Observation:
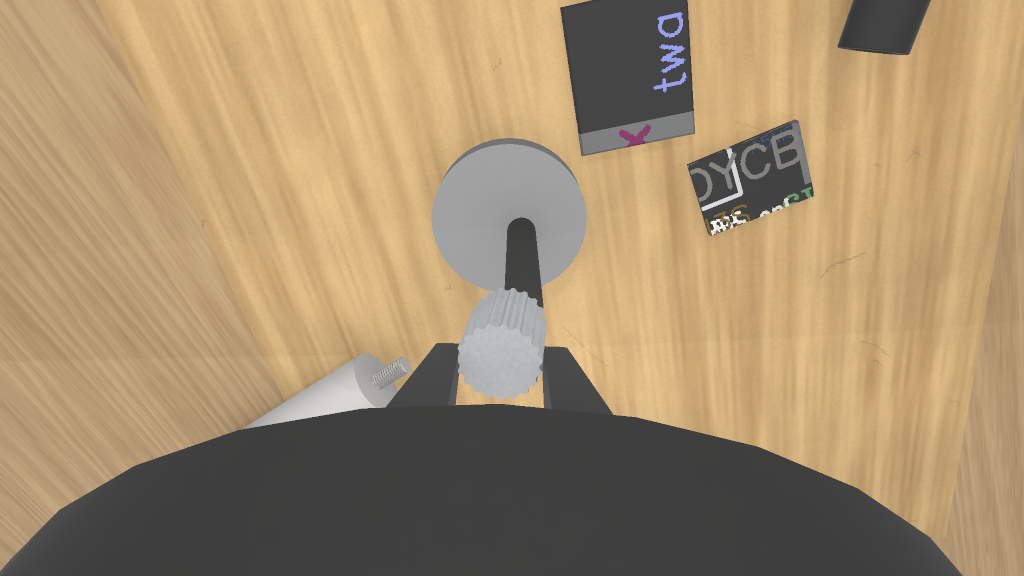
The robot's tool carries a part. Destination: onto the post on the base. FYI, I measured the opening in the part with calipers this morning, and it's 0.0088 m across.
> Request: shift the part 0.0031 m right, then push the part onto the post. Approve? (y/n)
No. Tilt the part's tail end 5.6° right, pivoting on its leading end. Then make that move, and push it straight on.

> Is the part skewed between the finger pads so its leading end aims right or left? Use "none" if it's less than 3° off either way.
right

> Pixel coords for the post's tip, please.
(523, 306)

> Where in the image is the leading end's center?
(508, 322)

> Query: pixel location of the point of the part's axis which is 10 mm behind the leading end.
(502, 347)

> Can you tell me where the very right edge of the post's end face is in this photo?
(543, 306)

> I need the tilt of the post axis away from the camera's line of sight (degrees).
27.0

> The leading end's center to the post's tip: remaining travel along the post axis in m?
0.0074 m

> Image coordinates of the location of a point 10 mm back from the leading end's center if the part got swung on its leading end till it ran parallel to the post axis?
(508, 348)

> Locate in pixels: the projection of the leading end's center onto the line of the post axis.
(524, 323)

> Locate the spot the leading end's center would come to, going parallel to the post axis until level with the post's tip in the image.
(509, 305)
